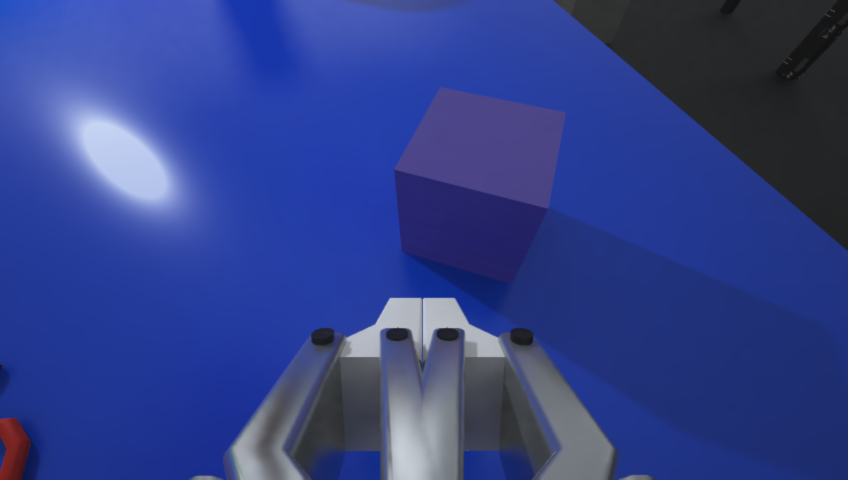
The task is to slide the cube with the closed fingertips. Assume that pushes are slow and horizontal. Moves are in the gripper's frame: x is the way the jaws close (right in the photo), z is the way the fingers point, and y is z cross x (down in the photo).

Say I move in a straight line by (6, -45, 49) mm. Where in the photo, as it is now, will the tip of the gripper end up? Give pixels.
(437, 170)

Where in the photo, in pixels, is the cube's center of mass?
(476, 187)

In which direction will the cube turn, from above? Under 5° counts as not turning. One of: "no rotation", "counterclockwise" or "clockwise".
clockwise
